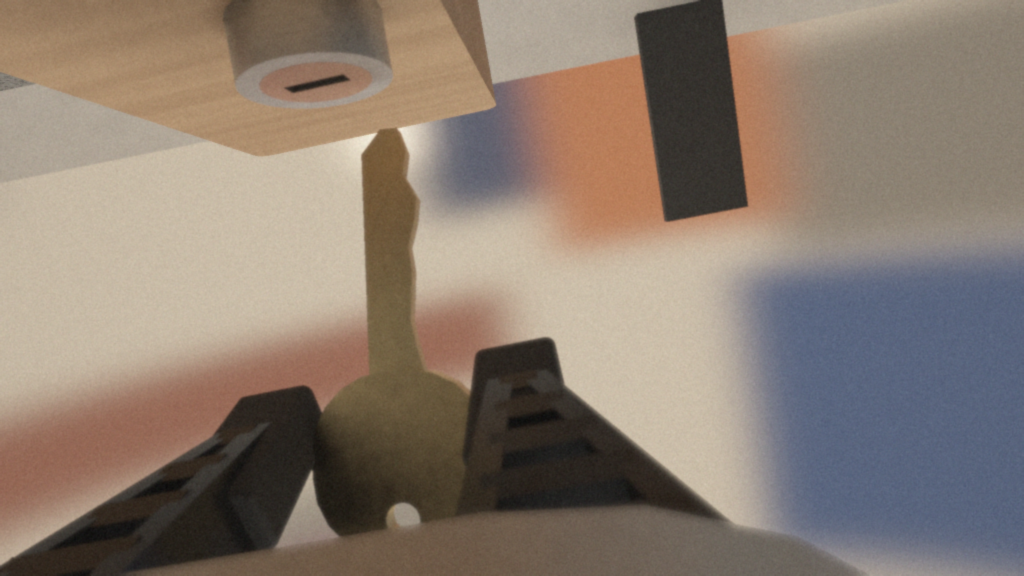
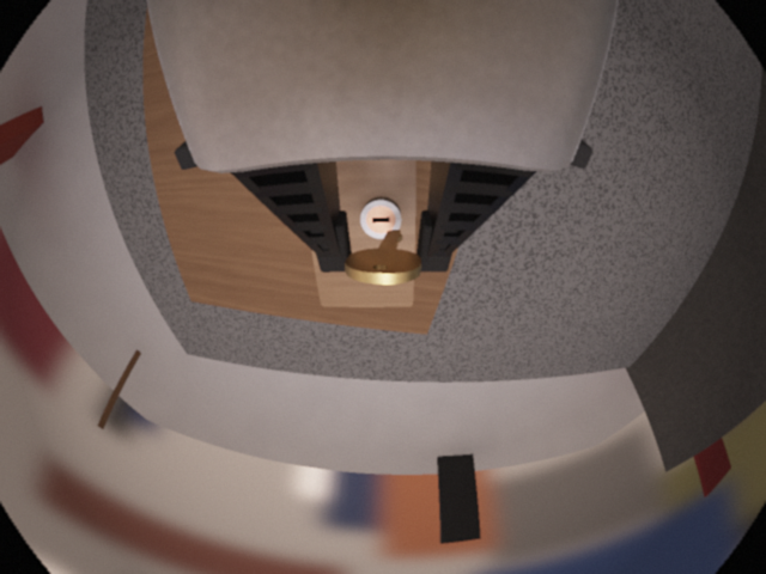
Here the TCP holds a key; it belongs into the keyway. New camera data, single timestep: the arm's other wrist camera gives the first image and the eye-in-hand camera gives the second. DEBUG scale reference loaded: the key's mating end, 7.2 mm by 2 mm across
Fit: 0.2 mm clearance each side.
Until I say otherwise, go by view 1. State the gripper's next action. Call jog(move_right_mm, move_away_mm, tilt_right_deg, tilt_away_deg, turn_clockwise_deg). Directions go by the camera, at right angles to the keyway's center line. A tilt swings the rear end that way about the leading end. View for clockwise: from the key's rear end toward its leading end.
jog(-7.7, -1.0, 8, 4, -1)
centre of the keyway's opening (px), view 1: (317, 83)
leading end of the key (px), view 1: (390, 131)
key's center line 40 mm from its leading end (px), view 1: (404, 455)
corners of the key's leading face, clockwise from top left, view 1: (379, 129), (396, 127), (401, 132), (384, 134)
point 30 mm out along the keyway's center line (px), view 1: (361, 326)
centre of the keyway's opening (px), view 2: (380, 220)
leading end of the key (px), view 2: (396, 231)
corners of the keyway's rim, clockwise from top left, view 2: (372, 217), (389, 217), (389, 222), (372, 222)
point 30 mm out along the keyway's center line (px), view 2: (377, 245)
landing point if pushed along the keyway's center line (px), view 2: (396, 226)
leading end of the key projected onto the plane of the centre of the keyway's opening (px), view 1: (381, 79)
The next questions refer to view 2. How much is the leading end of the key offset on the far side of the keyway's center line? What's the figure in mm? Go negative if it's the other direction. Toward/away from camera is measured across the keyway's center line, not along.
3
